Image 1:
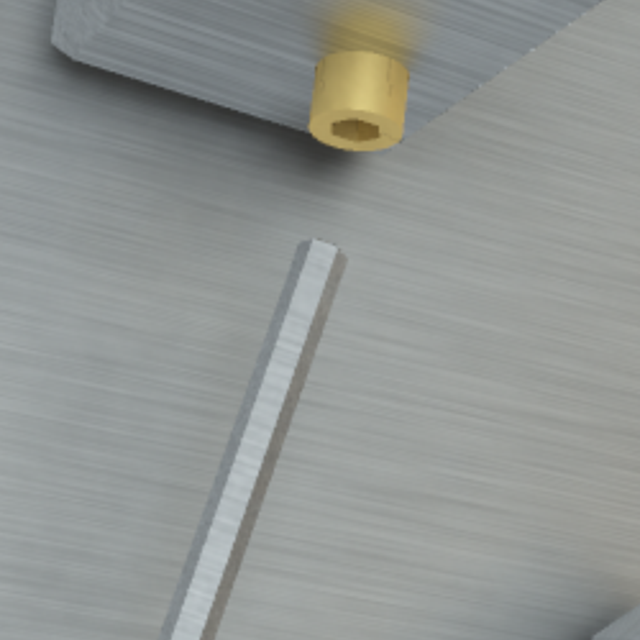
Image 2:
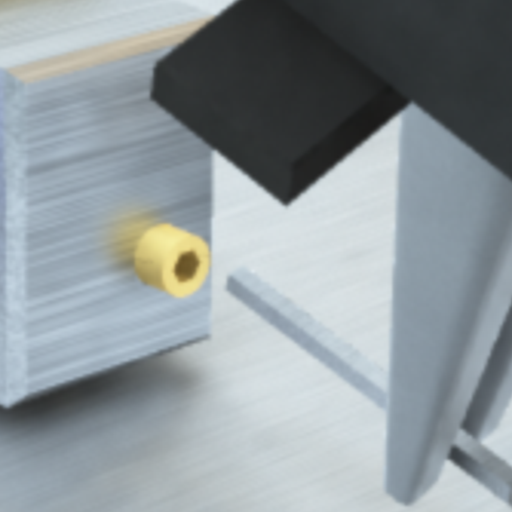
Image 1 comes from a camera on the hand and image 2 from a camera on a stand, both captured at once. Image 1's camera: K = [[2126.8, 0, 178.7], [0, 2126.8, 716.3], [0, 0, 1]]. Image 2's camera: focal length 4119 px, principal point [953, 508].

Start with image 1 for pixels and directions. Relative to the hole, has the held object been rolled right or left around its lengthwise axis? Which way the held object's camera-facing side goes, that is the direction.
left

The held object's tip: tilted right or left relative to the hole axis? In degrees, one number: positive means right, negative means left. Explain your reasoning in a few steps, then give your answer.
Tip at [324, 248]
30 mm back along its center line: [202, 593]
If it were straight, that would be at [281, 611]
The difference has a component of 80.4 px left
At about 12.79 px/mm, that's 80.4 / 12.79 = 6.3 mm
Its rear end leans asin(6.3 / 30) = 12° that way, so its tip points right
Answer: 12

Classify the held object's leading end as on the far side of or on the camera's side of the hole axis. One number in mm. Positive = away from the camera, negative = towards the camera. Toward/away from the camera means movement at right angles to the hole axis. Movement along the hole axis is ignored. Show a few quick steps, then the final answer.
Image 1: tip at [324, 248], hole at [355, 130]
Image 2: tip at [238, 280], hole at [186, 266]
Let g be the gap along the axis, d the offset away from image 1's camera, and s the offset to the right in image 1
s ≈ -1.4 mm
In image 1 it looks 9.3 mm out along the axis: 0.91 g + 0.42 d = 9.3
In image 2 it looks -0.9 mm across the axis (down is positive): 0.57 d - 0.82 s = -0.9
Solving: g = 11.9 mm, d = -3.6 mm
Answer: -3.6
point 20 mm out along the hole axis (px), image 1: [328, 361]
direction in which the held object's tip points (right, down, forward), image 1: [0.33, -0.93, 0.14]
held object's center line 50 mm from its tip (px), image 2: [478, 461]
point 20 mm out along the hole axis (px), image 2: [302, 314]
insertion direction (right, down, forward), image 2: [-0.79, -0.32, 0.52]
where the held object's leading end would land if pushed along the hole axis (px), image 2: [170, 252]
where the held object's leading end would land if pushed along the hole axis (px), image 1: [340, 110]

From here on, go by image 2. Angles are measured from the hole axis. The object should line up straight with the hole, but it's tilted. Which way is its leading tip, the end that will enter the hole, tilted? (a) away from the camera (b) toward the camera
a
